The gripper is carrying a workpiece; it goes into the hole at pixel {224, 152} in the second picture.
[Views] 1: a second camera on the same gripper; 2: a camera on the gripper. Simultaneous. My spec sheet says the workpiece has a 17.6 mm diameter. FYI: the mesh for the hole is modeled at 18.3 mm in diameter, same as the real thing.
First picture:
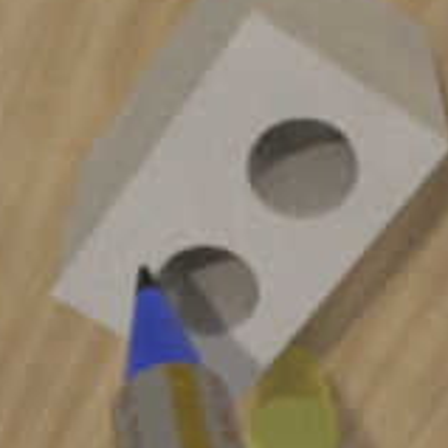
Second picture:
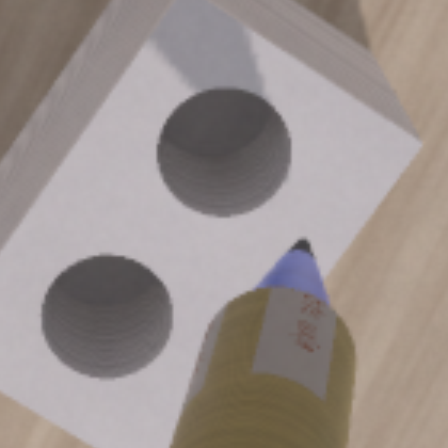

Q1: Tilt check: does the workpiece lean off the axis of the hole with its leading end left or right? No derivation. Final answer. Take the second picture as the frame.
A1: Right

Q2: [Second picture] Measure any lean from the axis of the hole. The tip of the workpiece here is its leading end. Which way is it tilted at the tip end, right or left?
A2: right

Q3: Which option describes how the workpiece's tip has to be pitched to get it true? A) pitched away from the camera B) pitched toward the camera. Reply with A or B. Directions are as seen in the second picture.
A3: B

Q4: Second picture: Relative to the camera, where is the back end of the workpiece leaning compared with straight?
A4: Toward the camera

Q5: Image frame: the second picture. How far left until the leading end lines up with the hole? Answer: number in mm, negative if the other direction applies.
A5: 6.8

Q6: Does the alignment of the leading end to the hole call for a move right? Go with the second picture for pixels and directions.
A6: No

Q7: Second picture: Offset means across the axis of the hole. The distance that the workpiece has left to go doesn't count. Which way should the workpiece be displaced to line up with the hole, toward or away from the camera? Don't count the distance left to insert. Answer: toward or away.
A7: toward

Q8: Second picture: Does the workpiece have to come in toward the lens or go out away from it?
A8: in
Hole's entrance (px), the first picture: [206, 291]
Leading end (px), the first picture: [143, 269]
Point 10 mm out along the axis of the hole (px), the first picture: [204, 322]
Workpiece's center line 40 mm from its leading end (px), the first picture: [171, 410]
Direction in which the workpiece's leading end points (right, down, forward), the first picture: [-0.17, -0.58, 0.80]
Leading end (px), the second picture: [302, 244]
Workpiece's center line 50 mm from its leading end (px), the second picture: [271, 392]
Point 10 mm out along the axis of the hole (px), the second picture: [229, 175]
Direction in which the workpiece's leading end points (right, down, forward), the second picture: [0.12, -0.27, 0.96]
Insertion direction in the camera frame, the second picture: [-0.05, -0.28, 0.96]
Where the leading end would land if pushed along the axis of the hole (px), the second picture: [295, 220]
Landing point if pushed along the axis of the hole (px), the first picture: [147, 241]
